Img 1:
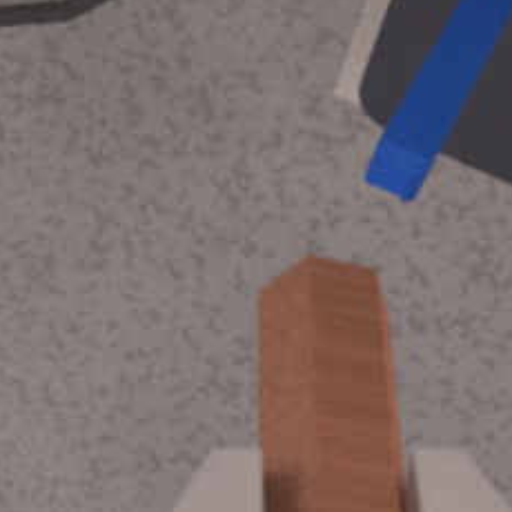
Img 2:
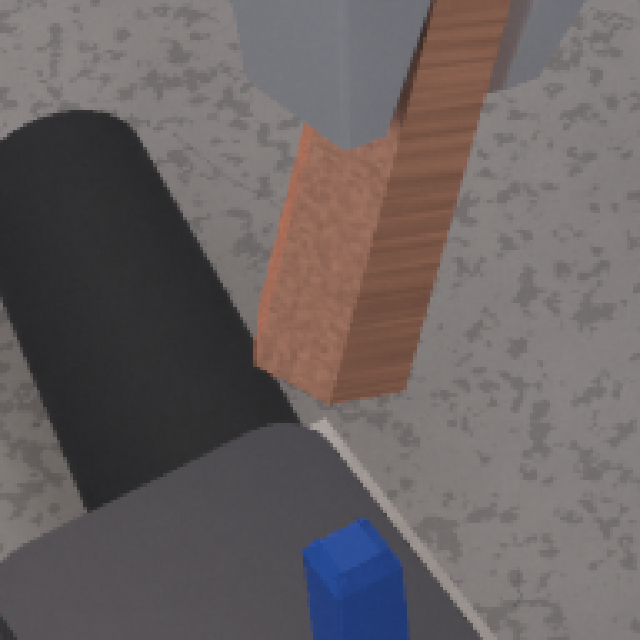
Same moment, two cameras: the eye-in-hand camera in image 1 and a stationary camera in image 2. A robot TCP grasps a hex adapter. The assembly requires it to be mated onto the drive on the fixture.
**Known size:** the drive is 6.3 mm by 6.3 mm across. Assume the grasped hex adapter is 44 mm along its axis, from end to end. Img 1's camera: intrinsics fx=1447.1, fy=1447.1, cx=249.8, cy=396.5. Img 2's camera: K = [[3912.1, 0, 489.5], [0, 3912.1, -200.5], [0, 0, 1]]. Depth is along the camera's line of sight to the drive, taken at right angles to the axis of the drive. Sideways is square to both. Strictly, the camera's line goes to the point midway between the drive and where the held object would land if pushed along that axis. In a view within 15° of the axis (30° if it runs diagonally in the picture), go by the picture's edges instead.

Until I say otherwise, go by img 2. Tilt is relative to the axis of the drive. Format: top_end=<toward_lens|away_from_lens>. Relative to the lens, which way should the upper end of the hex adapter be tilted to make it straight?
top_end=toward_lens

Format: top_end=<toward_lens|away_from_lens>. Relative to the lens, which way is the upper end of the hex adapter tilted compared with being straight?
top_end=away_from_lens

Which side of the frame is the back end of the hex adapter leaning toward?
Right

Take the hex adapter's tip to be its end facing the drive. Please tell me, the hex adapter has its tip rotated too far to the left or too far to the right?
Too far to the left.

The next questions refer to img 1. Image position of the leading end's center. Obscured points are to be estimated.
[323, 303]

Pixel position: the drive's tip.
[393, 177]

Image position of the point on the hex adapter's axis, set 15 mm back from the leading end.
[329, 409]

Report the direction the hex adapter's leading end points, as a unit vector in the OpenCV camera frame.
[0.00, -0.71, 0.71]

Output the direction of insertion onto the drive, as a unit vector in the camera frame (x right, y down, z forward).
[0.36, -0.63, 0.68]

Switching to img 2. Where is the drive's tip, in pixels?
[350, 548]

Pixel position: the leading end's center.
[329, 355]

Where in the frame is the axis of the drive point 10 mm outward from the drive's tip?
[342, 470]

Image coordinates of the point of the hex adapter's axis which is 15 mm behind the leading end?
[370, 198]

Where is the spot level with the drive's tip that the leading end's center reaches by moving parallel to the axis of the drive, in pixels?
[351, 547]

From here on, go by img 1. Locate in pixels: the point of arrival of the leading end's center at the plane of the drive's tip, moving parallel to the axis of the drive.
[393, 177]
